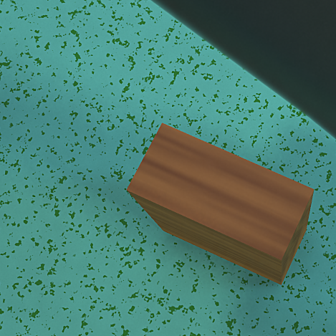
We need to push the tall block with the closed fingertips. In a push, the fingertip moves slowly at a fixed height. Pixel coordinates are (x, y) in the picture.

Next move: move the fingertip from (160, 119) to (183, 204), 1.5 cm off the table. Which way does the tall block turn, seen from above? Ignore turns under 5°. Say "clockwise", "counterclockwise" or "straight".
counterclockwise
